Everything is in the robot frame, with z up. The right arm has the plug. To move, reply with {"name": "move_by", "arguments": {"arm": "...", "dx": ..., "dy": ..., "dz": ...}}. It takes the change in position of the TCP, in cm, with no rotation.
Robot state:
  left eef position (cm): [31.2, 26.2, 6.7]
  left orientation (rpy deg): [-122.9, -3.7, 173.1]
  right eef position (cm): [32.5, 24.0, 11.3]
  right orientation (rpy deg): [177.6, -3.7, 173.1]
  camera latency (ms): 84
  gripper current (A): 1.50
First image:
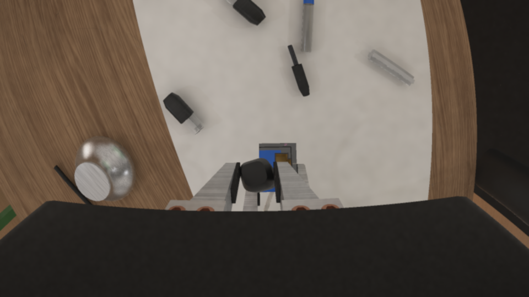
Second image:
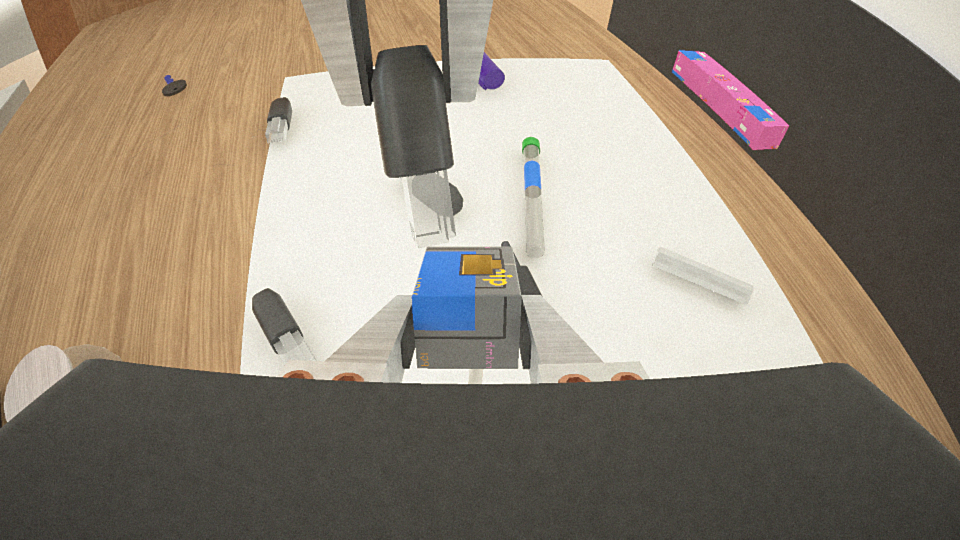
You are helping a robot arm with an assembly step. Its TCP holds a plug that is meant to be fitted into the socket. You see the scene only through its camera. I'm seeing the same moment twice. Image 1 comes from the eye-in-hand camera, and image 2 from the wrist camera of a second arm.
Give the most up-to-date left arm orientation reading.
[-122.9, -3.7, 173.1]

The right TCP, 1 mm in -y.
{"name": "move_by", "arguments": {"arm": "right", "dx": 0.0, "dy": -0.1, "dz": 0.0}}
